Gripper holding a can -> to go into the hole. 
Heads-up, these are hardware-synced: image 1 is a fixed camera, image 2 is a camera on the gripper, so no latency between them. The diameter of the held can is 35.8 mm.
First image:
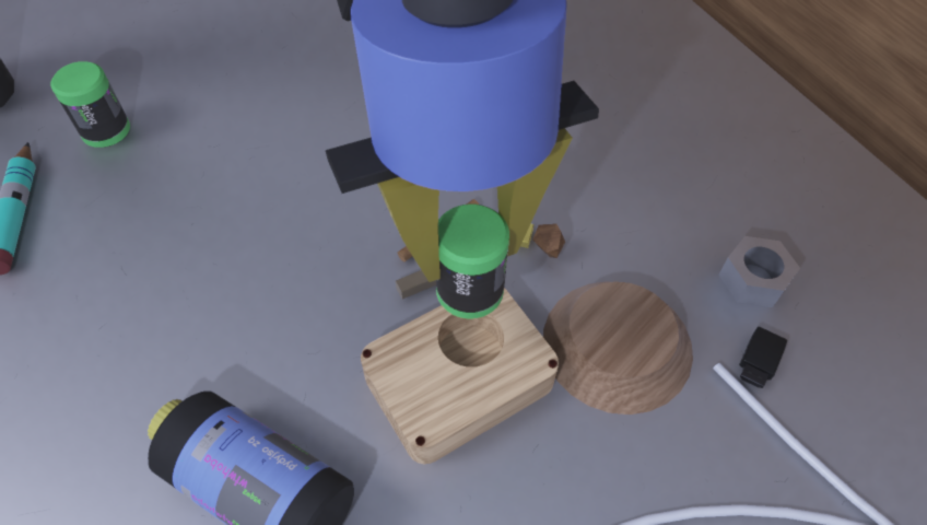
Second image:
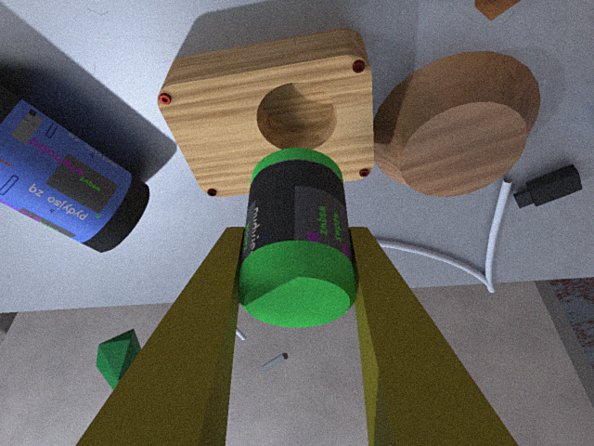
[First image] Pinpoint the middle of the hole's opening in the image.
[471, 337]
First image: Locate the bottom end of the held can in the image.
[470, 291]
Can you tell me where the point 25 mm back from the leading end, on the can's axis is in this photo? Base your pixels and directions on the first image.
[470, 265]
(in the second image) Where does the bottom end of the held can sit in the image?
[297, 180]
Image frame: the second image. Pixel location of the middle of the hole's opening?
[297, 120]
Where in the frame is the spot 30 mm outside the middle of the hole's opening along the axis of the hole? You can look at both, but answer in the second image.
[297, 161]
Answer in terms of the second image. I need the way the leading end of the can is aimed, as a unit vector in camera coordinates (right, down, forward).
[0.00, -0.77, 0.64]
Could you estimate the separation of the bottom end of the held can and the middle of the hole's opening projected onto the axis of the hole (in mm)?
44.9
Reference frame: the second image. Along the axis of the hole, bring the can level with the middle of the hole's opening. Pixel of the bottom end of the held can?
[297, 114]
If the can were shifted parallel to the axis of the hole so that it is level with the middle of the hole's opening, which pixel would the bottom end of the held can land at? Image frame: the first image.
[468, 332]
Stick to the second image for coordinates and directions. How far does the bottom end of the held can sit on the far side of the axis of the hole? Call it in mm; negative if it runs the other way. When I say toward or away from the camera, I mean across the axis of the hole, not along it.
-3.2
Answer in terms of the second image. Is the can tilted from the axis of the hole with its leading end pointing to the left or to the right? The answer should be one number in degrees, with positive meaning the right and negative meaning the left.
0
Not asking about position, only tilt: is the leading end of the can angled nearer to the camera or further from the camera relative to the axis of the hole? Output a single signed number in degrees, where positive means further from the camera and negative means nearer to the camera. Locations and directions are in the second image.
0
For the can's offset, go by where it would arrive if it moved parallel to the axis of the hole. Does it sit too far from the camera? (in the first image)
Yes.
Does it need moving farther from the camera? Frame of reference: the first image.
No.
